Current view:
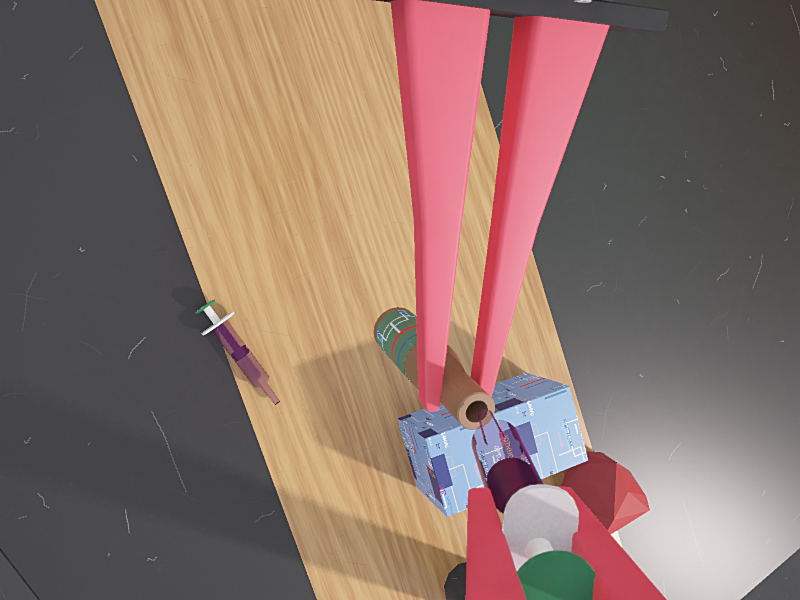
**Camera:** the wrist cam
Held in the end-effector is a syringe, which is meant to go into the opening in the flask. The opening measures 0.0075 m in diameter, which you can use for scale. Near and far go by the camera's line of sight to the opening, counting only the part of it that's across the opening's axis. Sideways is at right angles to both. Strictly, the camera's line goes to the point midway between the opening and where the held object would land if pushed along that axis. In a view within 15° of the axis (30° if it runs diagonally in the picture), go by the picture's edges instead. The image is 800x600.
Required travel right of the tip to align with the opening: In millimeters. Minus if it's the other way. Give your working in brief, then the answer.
Tip at [485, 416], opening at [476, 411]
Gap along the axis ≈ 5.0 mm
Pushed straight in, it lands at [478, 409]
Its miss has a component of 2.8 px right
Scale that way ≈ 3.24 px/mm
Offset = 2.8 / 3.24 = 0.9 mm
Final answer: -0.9
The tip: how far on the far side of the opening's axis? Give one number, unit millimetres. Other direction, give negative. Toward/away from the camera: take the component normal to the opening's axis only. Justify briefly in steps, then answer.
Tip at [485, 416], opening at [476, 411]
Gap along the axis ≈ 5.0 mm
Pushed straight in, it lands at [478, 409]
Its miss has a component of 0.5 px closer to the camera
Scale that way ≈ 2.66 px/mm
Offset = 0.5 / 2.66 = 0.2 mm
Final answer: -0.2
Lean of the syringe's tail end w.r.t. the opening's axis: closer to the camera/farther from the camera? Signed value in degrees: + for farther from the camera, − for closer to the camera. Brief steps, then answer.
Tip at [485, 416]
50 mm back along its center line: [516, 494]
If it were straight, that would be at [575, 506]
The difference has a component of 43.1 px closer to the camera
At about 3.18 px/mm, that's 43.1 / 3.18 = 13.6 mm
Its tail end leans asin(13.6 / 50) = 16° that way, so its tip points farther from the camera
Final answer: -16
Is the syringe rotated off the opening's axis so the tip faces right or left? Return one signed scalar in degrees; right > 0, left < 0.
+9
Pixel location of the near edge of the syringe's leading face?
[480, 410]
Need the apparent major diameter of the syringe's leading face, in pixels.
15
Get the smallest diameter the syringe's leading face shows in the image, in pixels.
14
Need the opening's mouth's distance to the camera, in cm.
22.4 cm
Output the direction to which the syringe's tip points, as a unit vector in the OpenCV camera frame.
[-0.03, -0.21, 0.98]
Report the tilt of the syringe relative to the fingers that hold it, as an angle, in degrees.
0
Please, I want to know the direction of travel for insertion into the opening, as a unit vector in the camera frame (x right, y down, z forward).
[-0.32, -0.29, 0.90]
